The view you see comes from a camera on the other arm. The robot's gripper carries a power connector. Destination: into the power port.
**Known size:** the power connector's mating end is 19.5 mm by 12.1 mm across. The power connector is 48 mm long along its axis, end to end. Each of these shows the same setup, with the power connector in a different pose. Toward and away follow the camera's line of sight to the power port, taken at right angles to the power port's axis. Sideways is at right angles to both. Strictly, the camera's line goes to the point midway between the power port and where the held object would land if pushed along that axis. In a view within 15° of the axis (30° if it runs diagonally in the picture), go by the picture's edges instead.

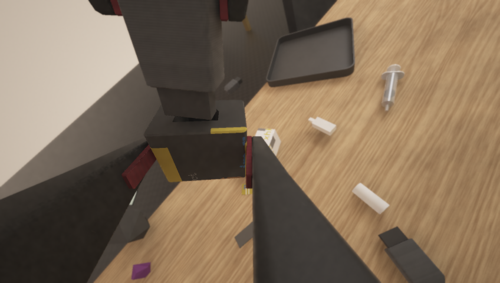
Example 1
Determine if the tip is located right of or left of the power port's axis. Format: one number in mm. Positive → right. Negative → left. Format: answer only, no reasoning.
-1.3
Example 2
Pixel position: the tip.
(193, 110)
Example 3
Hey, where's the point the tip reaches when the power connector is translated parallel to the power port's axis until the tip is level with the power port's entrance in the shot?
(195, 118)

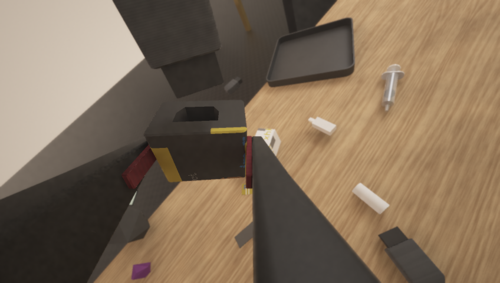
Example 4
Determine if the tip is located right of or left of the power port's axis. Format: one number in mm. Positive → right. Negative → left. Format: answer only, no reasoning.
3.2
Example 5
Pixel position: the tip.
(199, 85)
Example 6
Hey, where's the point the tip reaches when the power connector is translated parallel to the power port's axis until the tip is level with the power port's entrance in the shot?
(204, 111)

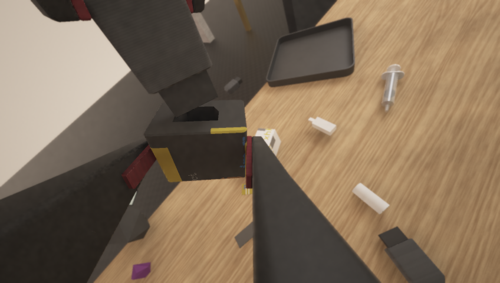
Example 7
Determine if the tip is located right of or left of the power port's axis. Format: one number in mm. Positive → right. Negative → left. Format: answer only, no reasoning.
0.0
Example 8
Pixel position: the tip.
(194, 102)
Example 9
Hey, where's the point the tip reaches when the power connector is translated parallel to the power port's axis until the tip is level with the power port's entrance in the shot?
(197, 113)

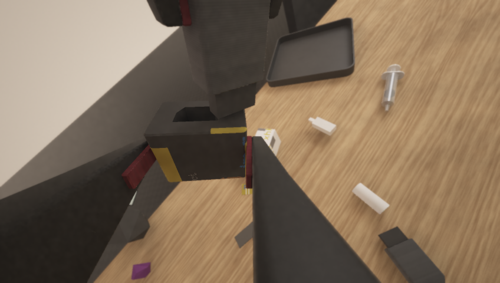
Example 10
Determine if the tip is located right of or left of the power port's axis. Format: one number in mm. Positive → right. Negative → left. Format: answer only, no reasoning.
15.5
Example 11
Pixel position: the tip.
(230, 105)
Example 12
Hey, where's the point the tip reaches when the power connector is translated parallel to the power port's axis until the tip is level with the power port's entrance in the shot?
(230, 111)
